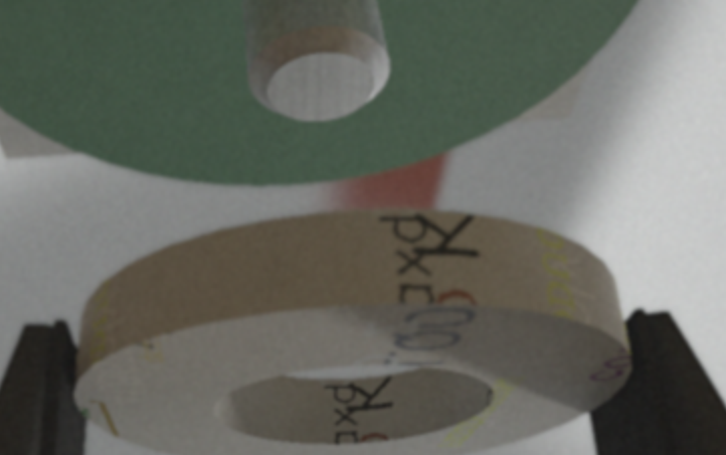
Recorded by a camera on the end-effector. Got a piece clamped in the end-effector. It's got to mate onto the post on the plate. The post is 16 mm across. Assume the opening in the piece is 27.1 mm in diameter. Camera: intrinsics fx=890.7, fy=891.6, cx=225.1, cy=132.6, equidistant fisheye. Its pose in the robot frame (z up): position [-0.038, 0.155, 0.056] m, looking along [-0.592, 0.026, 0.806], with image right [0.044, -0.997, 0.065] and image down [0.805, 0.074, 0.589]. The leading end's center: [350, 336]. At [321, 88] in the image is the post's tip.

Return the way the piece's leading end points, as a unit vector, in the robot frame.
[-1.00, -0.06, -0.04]

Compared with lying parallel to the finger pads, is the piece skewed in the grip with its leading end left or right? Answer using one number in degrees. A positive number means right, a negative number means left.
1

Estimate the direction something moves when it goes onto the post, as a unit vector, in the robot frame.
[-1.00, 0.00, 0.00]

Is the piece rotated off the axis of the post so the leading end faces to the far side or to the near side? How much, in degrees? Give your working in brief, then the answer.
If it were straight, the piece would be seen about 67° from end-on
It's seen about 69° from end-on
Its rear end leans 69 - 67 = 2° to the far side, so its leading end points to the near side
Final answer: 2° to the near side

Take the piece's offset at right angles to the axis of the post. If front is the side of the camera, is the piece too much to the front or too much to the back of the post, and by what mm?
Too much to the back, 5.8 mm.

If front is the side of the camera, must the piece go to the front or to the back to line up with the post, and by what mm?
To the front, 5.8 mm.

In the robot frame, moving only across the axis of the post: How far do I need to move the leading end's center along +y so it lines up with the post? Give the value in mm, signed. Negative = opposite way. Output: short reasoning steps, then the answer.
Move right ≈ 0.3 mm, along [0.00, -0.99, -0.11]
Move to the far side ≈ -5.8 mm, along [0.00, -0.11, 0.99]
y: 0.3 × -0.99 + -5.8 × -0.11 = 0.3 mm
Final answer: 0.3

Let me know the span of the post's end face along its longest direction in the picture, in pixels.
107

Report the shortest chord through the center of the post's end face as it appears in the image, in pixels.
67

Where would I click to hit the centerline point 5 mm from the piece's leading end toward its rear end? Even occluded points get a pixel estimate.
[353, 384]

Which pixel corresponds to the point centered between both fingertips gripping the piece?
[353, 353]

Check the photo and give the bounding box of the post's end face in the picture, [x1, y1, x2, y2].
[268, 52, 374, 121]

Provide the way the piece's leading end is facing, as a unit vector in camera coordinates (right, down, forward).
[0.01, -0.83, 0.56]

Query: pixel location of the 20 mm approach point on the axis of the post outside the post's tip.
[342, 247]

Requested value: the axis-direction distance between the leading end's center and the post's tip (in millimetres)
27.1

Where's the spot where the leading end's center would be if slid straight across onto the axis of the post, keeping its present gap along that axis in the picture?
[350, 312]

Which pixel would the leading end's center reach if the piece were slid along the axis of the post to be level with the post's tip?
[323, 120]
